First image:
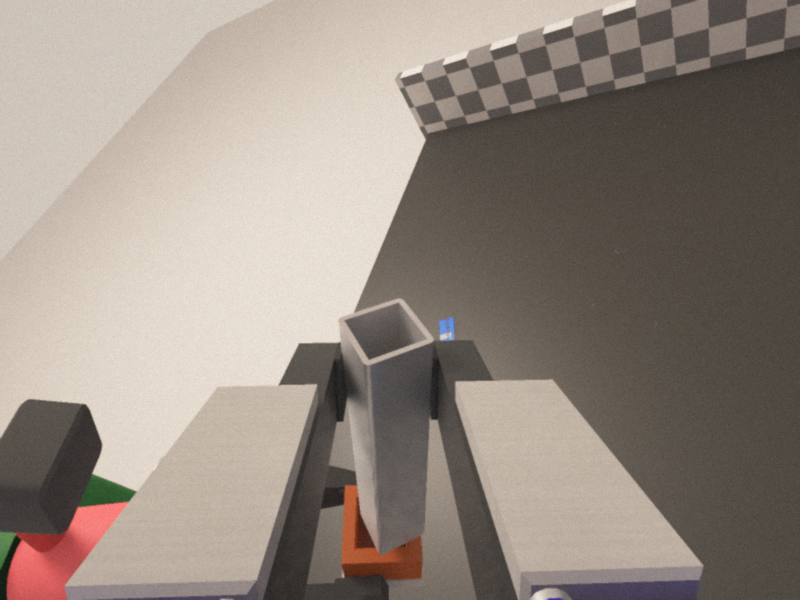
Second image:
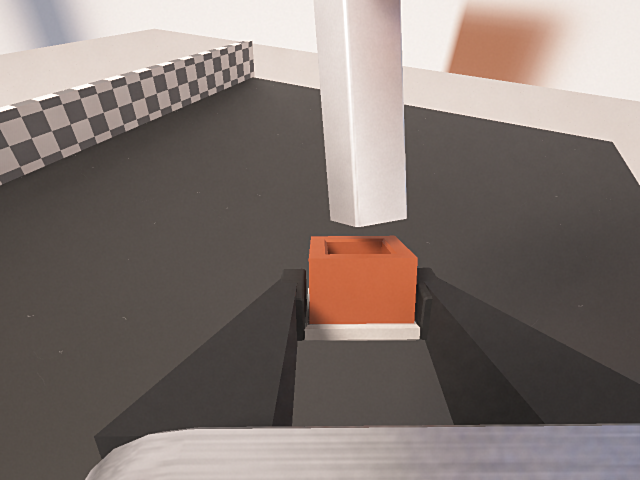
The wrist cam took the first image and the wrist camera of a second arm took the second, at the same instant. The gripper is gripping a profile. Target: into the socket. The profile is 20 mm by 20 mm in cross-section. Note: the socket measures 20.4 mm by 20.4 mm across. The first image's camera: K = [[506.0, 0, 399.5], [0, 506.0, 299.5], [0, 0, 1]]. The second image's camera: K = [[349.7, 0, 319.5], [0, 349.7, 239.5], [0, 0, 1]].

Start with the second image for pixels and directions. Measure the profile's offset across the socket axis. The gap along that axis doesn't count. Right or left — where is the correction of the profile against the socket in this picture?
Left
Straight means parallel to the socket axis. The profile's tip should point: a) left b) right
a
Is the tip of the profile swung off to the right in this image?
Yes.
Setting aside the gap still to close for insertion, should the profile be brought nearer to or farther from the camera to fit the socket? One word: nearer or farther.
nearer
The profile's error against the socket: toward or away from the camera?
Away
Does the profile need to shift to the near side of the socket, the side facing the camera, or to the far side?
near
